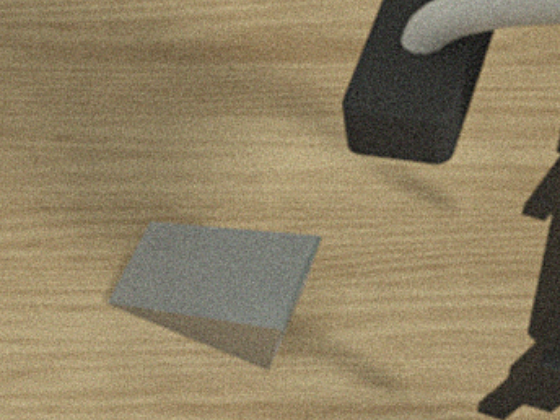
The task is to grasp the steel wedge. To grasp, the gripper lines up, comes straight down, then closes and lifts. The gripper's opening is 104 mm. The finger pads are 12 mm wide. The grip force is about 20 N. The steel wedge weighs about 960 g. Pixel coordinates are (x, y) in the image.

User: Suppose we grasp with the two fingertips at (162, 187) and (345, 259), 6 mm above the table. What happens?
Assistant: The fingers miss it, and close on air.
